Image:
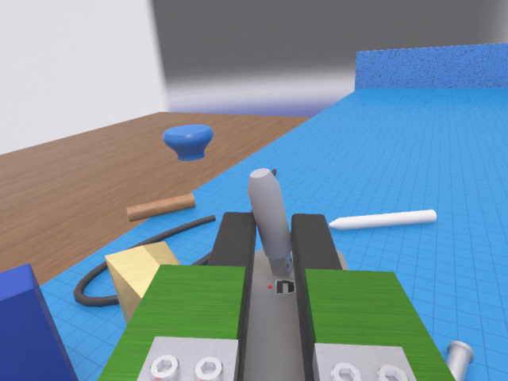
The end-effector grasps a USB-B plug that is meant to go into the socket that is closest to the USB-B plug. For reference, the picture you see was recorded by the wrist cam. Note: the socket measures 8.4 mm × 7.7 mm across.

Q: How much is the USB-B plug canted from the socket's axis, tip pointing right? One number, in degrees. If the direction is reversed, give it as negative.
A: +9
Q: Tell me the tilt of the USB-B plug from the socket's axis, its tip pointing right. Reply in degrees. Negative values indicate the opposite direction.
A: +9
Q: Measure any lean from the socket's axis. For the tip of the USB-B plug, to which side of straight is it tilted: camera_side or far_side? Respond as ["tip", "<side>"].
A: ["tip", "far_side"]
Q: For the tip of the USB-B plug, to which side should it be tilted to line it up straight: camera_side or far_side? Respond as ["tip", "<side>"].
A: ["tip", "camera_side"]
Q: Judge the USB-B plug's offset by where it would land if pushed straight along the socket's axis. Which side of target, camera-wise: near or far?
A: Far.
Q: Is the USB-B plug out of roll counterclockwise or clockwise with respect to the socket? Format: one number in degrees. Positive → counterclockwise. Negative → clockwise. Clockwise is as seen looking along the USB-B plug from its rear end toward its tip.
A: -26
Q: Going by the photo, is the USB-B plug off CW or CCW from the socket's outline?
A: It's off 26° CW.
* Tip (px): (284, 271)
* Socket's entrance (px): (285, 286)
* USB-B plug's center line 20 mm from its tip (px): (275, 235)
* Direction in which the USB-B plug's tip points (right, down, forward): [0.23, 0.86, 0.45]
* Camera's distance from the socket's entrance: 14.8 cm
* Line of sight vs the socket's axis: 50 deg
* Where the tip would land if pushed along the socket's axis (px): (284, 280)
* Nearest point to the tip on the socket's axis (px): (285, 277)
